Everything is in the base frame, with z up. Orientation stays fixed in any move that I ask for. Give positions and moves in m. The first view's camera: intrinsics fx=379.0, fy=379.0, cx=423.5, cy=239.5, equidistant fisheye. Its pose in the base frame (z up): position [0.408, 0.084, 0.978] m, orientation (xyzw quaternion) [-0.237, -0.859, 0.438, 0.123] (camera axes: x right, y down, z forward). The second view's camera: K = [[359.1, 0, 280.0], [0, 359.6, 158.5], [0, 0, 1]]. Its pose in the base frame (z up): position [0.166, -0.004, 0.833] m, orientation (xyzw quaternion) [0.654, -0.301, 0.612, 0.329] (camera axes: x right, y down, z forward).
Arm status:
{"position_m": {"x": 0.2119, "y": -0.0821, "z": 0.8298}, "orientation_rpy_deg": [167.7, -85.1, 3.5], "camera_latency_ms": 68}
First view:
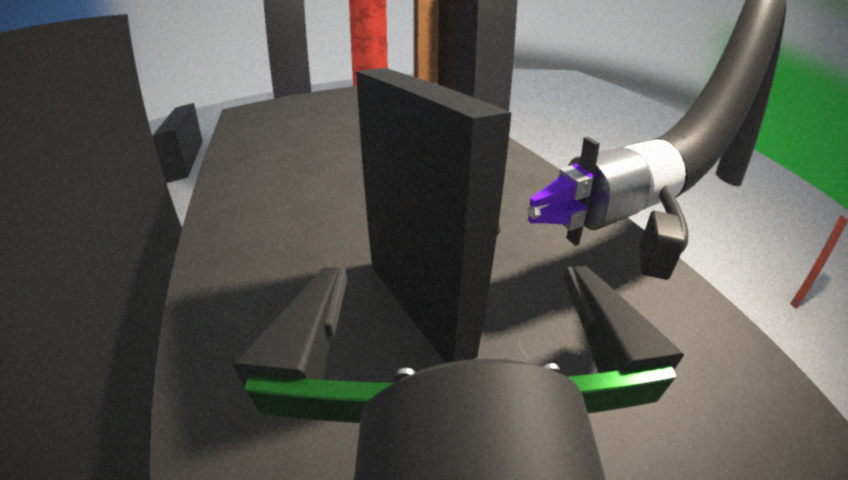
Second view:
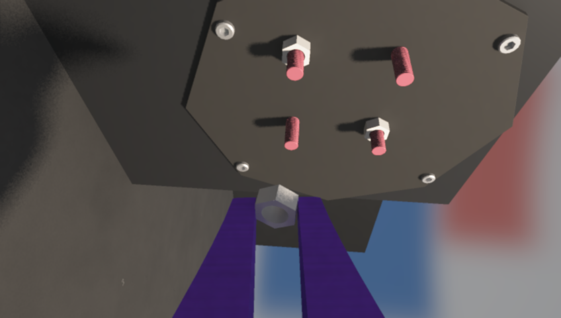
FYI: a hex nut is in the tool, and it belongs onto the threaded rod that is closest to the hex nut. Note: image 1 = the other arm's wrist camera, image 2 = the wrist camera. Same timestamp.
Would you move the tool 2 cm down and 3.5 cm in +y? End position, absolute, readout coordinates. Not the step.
{"x": 0.2119, "y": -0.0471, "z": 0.8098}
